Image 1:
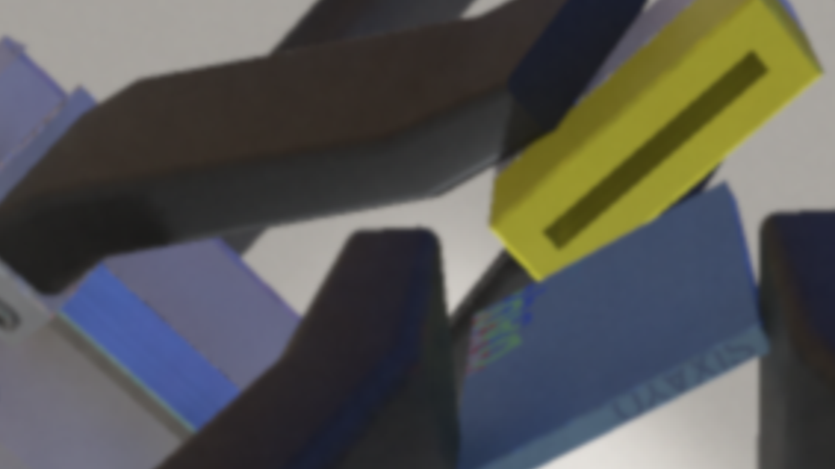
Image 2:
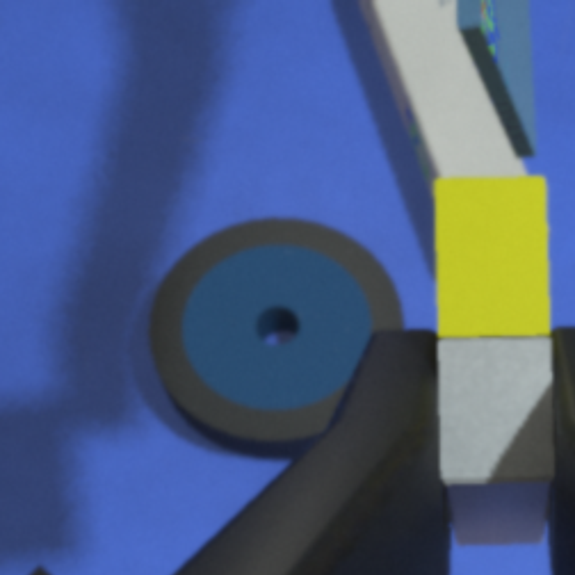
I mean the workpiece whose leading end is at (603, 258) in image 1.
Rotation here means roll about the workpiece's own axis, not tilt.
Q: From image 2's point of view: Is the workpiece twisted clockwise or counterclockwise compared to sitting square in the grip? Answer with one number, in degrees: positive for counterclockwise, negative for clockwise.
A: -27
